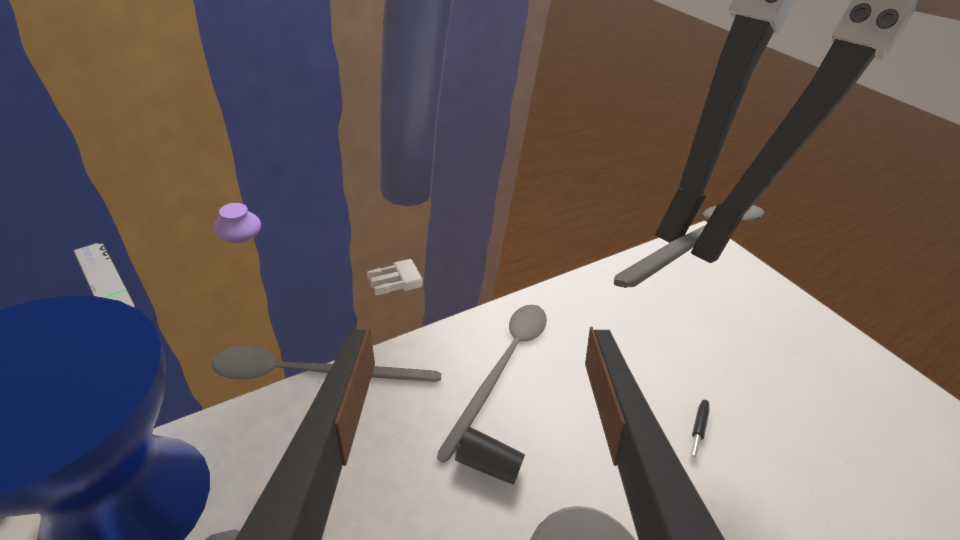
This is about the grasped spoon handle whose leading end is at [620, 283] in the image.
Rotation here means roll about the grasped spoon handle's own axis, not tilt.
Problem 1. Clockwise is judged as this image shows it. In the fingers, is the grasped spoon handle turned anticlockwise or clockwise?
anticlockwise

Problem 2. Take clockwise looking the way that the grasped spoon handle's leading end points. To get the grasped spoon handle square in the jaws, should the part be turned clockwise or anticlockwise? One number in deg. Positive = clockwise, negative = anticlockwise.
-21.0

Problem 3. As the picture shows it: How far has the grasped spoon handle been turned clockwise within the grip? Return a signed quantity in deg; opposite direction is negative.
-21.0

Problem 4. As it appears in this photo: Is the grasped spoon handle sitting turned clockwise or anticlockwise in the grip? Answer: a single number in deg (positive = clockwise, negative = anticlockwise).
-21.0
